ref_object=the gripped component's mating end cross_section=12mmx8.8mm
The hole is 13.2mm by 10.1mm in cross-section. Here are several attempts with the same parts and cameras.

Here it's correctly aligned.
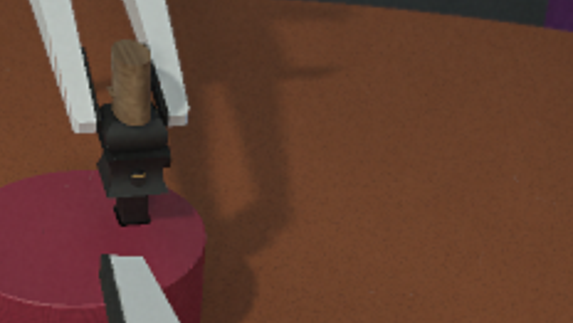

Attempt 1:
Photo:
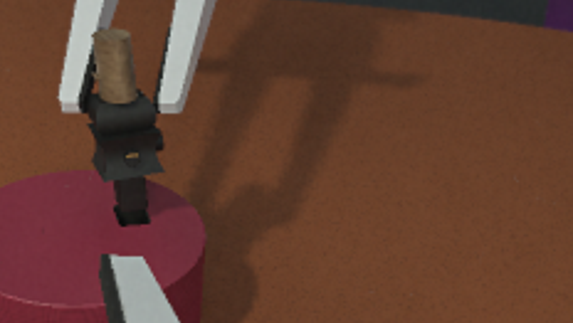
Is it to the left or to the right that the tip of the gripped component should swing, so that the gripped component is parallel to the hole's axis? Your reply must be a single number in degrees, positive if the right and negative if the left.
-6
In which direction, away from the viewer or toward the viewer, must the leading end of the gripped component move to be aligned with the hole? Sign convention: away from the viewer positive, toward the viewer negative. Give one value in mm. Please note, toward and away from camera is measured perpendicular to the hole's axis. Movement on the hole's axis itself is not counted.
0
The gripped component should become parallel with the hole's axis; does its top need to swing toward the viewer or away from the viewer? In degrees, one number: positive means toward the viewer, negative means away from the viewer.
9
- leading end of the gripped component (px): (131, 204)

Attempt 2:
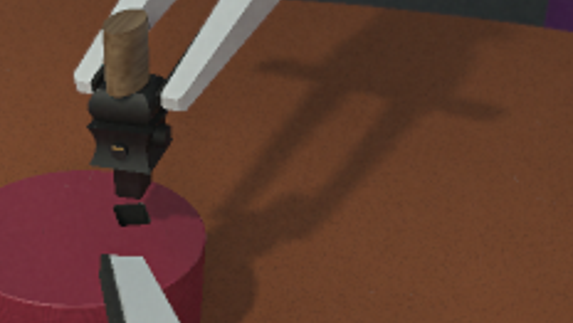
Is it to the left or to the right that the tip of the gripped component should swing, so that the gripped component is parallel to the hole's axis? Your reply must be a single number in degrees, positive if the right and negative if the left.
-2
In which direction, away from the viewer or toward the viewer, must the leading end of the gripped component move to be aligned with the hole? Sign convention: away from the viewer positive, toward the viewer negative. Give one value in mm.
4
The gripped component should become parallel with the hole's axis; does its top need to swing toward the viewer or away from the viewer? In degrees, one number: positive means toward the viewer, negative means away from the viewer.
-1
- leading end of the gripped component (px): (133, 189)
